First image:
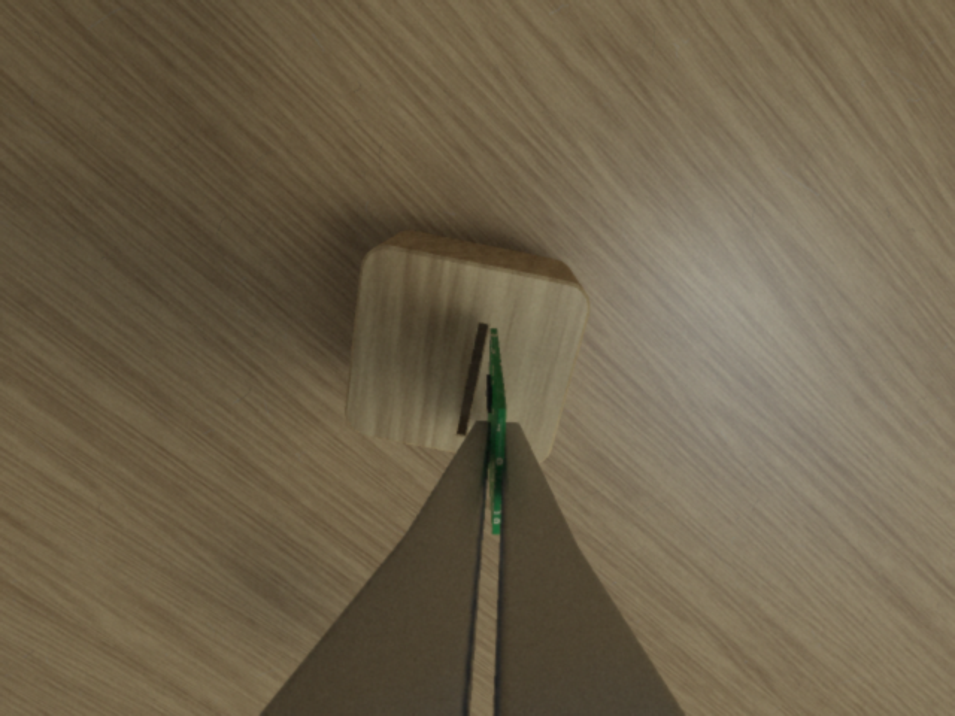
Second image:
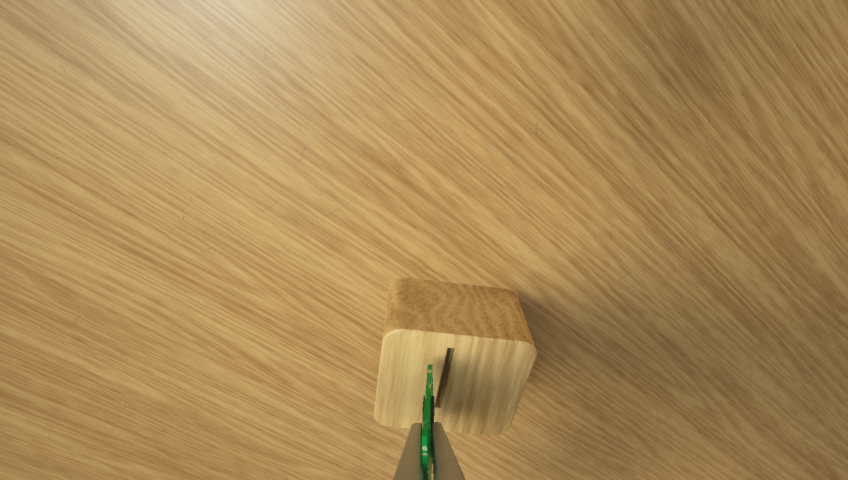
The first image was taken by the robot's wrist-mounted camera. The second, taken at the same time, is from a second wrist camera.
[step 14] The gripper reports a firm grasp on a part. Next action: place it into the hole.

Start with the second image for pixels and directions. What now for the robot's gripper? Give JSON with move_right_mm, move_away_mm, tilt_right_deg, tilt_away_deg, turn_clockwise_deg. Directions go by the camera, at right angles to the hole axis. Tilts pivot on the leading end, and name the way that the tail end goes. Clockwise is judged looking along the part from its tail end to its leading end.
{"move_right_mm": 5.3, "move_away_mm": -2.2, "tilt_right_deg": 4, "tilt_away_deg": 9, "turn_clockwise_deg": 10}
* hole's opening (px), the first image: (471, 381)
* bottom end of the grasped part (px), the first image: (491, 384)
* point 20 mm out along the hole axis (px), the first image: (466, 416)
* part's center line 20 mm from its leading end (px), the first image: (495, 435)
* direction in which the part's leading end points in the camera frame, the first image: [-0.02, -0.49, 0.87]
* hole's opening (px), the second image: (444, 380)
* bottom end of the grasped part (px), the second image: (431, 399)
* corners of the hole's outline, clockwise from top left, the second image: (447, 348), (454, 349), (440, 408), (434, 408)
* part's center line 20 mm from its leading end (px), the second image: (428, 443)
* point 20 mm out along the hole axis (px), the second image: (447, 426)
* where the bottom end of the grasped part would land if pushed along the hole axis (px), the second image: (430, 384)
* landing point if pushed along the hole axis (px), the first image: (492, 374)
